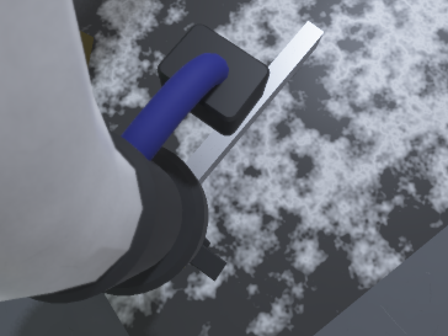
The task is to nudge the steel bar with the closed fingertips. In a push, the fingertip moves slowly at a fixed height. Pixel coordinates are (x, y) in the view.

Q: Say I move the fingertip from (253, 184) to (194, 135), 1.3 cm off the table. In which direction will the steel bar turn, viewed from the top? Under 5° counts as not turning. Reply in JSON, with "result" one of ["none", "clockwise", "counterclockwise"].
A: {"result": "clockwise"}

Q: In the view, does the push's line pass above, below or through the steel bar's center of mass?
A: Below it

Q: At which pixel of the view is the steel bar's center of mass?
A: (249, 108)
